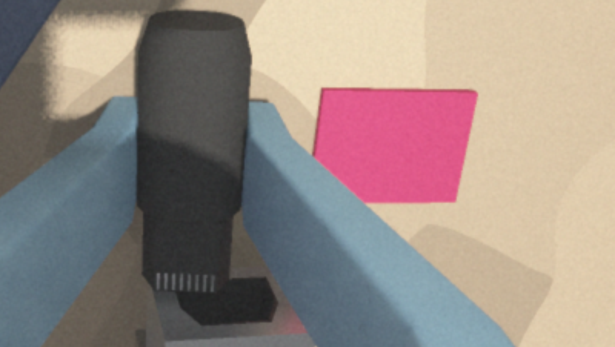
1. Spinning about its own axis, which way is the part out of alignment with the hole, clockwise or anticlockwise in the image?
It's out clockwise.
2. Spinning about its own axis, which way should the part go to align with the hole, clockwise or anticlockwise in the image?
It should go anticlockwise.
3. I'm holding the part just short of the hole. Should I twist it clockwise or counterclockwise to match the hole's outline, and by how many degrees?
Counterclockwise, 10 degrees.
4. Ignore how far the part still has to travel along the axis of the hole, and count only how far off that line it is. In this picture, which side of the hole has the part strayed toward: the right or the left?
It has strayed toward the left.
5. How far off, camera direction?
7.3 mm too far from the camera.
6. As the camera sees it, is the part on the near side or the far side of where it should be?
the far side
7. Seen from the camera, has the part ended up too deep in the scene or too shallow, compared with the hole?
Too deep
